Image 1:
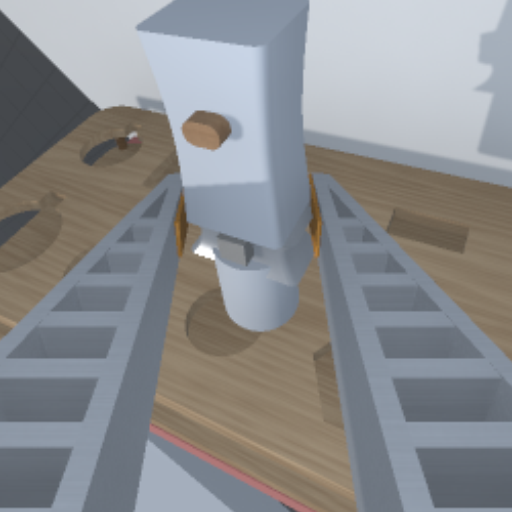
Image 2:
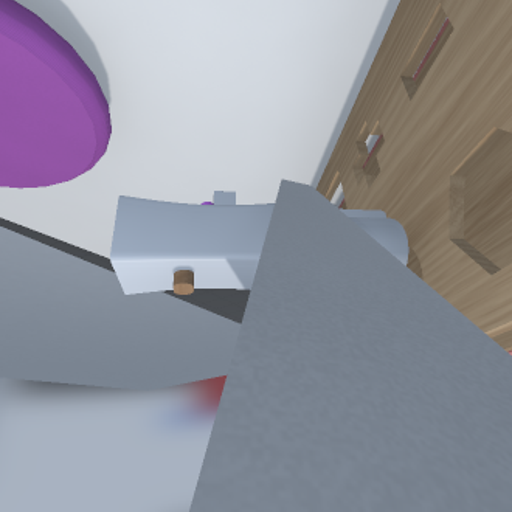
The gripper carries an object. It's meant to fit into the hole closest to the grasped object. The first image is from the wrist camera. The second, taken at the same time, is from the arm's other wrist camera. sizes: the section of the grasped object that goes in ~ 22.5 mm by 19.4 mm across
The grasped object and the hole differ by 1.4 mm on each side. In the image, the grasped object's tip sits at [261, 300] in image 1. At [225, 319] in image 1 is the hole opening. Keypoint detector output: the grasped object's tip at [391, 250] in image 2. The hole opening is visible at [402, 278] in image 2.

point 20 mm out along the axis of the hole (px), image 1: [213, 273]
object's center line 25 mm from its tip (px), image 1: [253, 235]
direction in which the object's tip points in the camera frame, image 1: [0.09, 0.73, 0.68]
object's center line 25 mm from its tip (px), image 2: [312, 249]
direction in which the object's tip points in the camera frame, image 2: [0.97, 0.01, 0.23]
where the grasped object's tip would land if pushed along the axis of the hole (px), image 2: [412, 250]
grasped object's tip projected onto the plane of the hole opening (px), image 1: [264, 315]
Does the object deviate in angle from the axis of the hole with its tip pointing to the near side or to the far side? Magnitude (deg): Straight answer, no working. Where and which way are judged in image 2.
0°
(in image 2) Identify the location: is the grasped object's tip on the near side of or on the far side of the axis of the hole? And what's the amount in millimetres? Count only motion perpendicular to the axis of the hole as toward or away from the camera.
6 mm to the near side
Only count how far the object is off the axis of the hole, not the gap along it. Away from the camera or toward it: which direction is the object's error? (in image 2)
Toward the camera.
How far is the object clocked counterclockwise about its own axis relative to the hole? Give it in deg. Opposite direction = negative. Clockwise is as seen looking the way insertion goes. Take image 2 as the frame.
0
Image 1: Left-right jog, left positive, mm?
11 mm
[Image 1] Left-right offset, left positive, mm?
-11 mm
